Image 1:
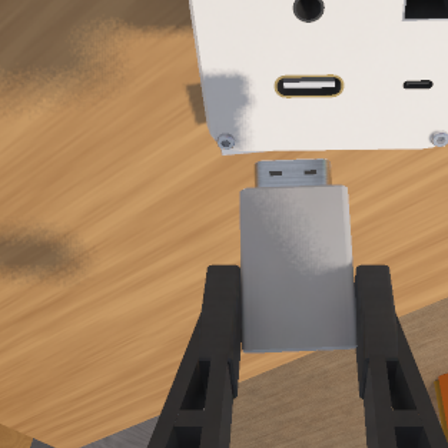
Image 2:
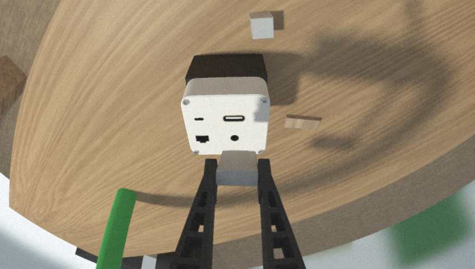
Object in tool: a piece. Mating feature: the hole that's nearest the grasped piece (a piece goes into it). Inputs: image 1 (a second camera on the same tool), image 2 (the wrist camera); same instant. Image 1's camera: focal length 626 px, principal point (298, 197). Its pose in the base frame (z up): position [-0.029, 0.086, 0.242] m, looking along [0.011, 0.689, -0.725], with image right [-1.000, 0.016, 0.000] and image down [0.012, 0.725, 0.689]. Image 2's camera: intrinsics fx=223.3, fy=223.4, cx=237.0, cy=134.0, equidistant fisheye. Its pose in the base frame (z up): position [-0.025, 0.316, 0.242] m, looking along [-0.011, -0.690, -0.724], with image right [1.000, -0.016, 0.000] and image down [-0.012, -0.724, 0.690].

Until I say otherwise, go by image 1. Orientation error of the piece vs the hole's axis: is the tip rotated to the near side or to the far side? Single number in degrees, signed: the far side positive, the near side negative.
-29
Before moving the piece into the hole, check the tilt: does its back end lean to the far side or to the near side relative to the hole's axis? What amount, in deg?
29° to the far side
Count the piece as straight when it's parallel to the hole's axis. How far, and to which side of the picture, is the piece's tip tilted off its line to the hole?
2° to the left
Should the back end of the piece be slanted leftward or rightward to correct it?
It should be slanted leftward.
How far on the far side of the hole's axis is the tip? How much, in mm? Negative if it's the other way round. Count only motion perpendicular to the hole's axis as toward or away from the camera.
-3
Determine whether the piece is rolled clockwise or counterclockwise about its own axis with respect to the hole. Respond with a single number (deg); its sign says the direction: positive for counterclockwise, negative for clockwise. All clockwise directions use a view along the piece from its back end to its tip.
-1
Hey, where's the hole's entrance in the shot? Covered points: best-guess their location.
(309, 86)
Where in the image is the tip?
(292, 163)
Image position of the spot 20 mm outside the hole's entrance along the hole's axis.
(310, 127)
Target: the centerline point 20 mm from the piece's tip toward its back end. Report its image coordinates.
(295, 243)
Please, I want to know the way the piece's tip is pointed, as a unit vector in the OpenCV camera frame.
[-0.04, -0.95, 0.31]
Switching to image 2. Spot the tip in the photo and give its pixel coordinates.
(239, 153)
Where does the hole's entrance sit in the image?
(233, 118)
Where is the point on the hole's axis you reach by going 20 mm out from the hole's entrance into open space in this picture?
(233, 133)
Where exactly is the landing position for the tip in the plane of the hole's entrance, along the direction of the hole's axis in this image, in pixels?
(239, 121)
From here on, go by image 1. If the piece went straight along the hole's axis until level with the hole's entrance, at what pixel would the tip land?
(293, 76)
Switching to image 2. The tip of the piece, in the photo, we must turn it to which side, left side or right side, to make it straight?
left
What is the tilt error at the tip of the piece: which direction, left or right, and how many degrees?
Right, 3°
